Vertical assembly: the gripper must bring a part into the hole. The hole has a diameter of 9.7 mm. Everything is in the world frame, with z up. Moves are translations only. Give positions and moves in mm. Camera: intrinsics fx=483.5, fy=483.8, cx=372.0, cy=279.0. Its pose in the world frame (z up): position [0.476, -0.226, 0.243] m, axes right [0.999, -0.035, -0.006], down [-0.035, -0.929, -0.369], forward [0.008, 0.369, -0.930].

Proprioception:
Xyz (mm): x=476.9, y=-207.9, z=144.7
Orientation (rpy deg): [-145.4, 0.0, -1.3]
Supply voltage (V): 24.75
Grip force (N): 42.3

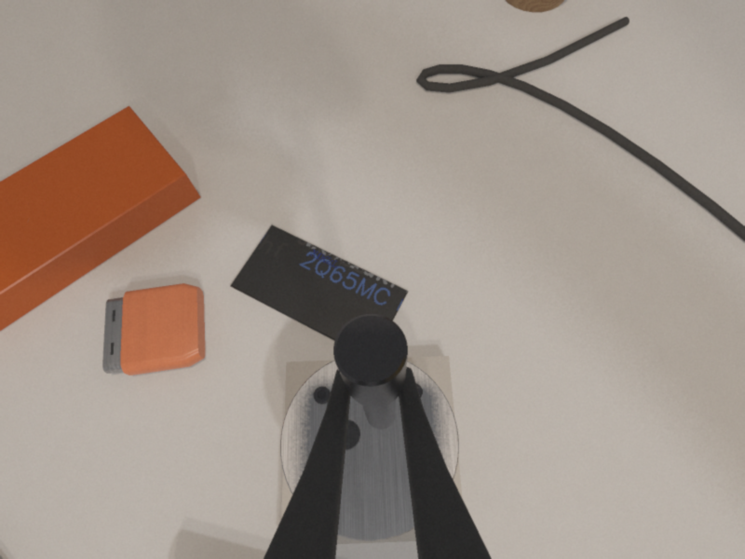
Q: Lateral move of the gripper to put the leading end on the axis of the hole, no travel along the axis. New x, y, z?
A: x=465.5, y=-210.5, z=144.7
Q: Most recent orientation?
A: [-145.4, 0.0, -1.3]
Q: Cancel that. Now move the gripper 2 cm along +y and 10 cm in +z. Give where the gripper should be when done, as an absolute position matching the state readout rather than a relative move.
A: x=476.9, y=-187.9, z=244.7
